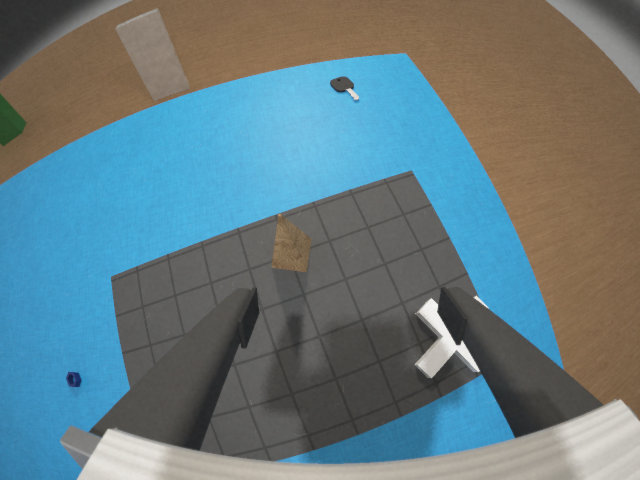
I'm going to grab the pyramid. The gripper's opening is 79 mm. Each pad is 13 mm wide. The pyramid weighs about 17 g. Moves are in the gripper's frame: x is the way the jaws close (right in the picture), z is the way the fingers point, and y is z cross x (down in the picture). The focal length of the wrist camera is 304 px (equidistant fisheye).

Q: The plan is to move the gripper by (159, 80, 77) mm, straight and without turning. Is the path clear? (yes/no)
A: yes
